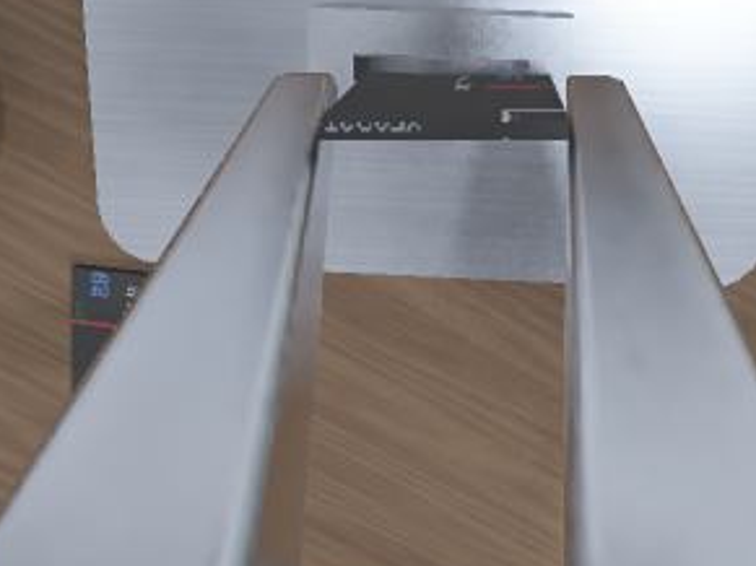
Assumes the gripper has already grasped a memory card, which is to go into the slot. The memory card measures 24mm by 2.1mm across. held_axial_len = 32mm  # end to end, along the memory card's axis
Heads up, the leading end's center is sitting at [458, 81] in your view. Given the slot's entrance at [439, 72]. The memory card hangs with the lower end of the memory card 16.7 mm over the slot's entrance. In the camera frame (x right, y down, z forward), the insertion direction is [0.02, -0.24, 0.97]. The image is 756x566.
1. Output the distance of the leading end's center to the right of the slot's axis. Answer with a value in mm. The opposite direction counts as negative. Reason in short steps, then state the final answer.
Leading end at [458, 81], slot at [439, 72]
Gap along the axis ≈ 16.7 mm
Pushed straight in, it lands at [468, 65]
Its miss has a component of 29.5 px right
Scale that way ≈ 6.7 px/mm
Offset = 29.5 / 6.7 = 4.4 mm
Answer: 4.4
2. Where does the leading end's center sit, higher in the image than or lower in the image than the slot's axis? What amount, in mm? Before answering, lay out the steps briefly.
Leading end at [458, 81], slot at [439, 72]
Gap along the axis ≈ 16.7 mm
Pushed straight in, it lands at [468, 65]
Its miss has a component of 6.8 px toward the top of the picture
Scale that way ≈ 6.7 px/mm
Offset = 6.8 / 6.7 = 1.0 mm
Answer: 1.0 mm higher
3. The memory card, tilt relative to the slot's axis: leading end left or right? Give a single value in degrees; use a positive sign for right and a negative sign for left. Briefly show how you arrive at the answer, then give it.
Leading end at [458, 81]
30 mm back along its center line: [446, 126]
If it were straight, that would be at [429, 124]
The difference has a component of 16.9 px right
At about 10.17 px/mm, that's 16.9 / 10.17 = 1.7 mm
Its back end leans asin(1.7 / 30) = 3° that way, so its leading end points left
Answer: -3
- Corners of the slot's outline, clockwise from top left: [352, 55], [526, 62], [525, 89], [352, 82]
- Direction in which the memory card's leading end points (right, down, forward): [-0.03, -0.24, 0.97]
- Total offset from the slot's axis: 4.5 mm
